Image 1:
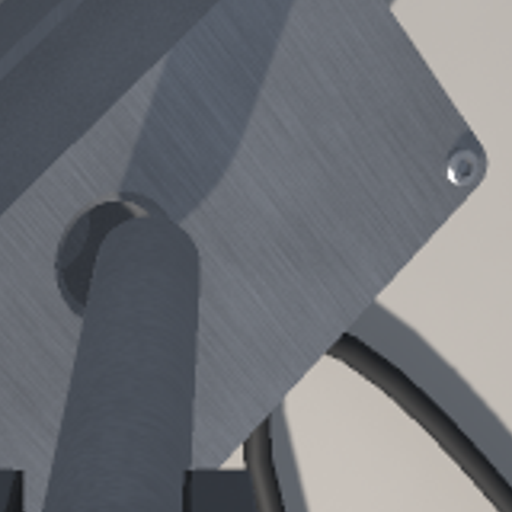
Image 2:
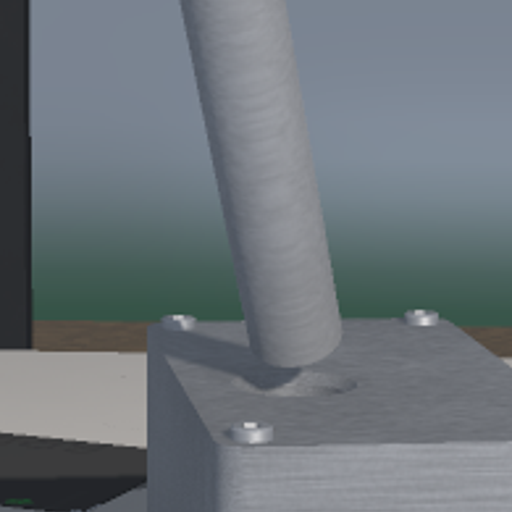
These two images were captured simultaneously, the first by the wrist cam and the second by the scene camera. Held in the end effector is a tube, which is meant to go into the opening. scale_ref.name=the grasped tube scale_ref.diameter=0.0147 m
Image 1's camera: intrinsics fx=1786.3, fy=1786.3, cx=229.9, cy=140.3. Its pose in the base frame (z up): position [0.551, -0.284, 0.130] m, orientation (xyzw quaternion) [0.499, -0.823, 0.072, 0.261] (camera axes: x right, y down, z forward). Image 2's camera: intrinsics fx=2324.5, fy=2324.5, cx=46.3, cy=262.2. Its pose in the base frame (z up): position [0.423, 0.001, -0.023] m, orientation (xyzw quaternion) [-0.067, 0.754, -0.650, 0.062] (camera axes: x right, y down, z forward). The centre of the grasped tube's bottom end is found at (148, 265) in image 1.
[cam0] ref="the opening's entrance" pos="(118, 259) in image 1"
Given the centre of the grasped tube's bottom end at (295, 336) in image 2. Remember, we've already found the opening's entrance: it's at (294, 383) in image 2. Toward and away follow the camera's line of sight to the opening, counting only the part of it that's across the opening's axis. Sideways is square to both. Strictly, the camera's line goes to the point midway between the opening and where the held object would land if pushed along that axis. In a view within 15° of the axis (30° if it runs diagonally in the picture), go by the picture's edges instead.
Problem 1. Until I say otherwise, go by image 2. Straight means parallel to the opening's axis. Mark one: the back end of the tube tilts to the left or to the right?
left

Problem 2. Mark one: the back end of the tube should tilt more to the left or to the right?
right

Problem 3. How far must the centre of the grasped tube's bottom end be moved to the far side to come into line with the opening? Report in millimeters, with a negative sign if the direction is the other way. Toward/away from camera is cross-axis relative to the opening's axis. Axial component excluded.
-1.1

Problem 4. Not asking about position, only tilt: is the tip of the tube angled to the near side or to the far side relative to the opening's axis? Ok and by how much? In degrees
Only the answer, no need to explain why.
far side, 30°

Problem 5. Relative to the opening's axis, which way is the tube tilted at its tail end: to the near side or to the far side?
near side
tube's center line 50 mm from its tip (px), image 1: (128, 414)
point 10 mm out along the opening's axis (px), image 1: (150, 273)
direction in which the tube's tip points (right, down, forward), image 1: [0.00, -0.27, 0.96]
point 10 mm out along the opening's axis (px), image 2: (294, 321)
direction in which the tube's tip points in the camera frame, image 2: [0.21, 0.78, 0.59]
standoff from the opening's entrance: 7.3 mm
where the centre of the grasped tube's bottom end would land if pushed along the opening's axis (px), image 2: (295, 382)
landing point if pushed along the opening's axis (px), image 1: (124, 255)

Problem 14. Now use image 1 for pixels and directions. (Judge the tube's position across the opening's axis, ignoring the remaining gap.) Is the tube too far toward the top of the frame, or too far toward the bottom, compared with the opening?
Too far toward the top

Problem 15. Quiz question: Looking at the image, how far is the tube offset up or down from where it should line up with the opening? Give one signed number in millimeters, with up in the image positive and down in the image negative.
+0.9 mm

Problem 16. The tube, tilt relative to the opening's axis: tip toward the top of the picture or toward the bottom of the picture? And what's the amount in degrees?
up, 19°

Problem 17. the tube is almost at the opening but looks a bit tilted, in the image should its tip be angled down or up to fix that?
its tip should be angled down.
